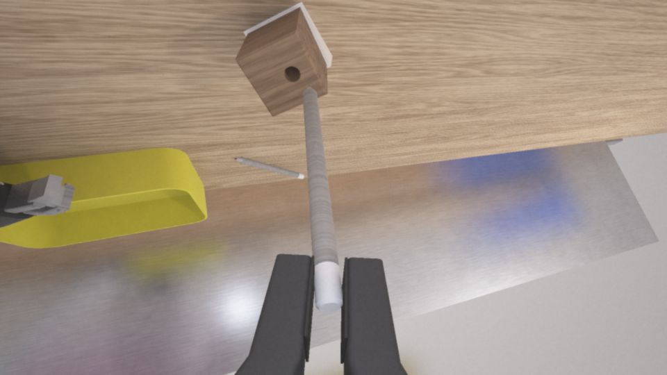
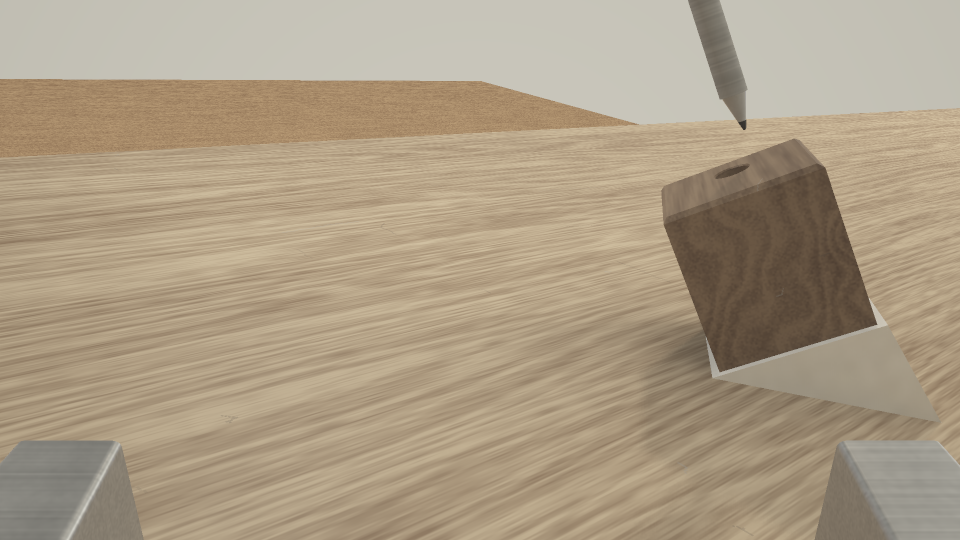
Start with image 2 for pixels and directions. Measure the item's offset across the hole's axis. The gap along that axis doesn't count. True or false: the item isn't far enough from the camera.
False

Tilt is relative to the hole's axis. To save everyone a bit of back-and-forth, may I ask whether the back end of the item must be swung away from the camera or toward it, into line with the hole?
Toward

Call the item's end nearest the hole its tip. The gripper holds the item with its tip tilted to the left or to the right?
The tip is tilted to the left.

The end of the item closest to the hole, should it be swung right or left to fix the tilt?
It should be swung right.

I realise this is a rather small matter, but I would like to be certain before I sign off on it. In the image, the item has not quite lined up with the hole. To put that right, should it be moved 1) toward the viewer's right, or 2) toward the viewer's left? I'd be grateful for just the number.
2
